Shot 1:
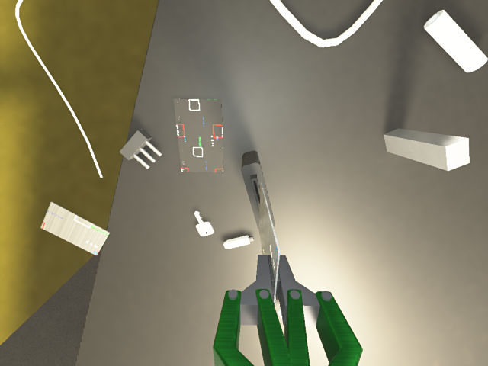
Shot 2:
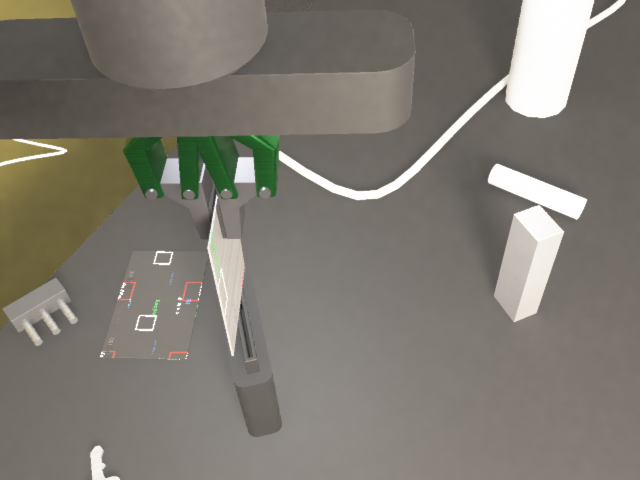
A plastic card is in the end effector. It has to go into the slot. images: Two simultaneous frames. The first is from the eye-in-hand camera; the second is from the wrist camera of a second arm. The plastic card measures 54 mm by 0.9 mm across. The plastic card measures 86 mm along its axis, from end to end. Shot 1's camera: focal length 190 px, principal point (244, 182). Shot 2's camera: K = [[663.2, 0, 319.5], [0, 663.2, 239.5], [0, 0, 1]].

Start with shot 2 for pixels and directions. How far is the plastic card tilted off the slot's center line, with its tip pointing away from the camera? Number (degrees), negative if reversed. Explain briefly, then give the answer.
If it were straight, the plastic card would be seen about 37° from end-on
It's seen about 34° from end-on
Its rear end leans 37 - 34 = 3° toward the camera, so its tip points away from the camera
Answer: 3

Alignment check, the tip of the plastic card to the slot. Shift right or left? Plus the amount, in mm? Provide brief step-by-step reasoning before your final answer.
Tip at (238, 309), slot at (241, 312)
Gap along the axis ≈ 2.3 mm
Pushed straight in, it lands at (239, 312)
Its miss has a component of 2.2 px left
Scale that way ≈ 1.96 px/mm
Offset = 2.2 / 1.96 = 1.1 mm
Answer: 1.1 mm right

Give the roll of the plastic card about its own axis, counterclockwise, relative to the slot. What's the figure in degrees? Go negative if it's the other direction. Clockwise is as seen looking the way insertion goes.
-15
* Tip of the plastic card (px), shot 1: (260, 207)
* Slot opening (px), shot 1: (261, 206)
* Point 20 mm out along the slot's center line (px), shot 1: (262, 217)
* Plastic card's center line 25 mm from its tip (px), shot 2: (233, 281)
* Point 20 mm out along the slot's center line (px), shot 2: (236, 288)
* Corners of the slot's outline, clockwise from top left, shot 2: (232, 273), (235, 273), (251, 354), (248, 355)
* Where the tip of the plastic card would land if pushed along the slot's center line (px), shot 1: (259, 206)
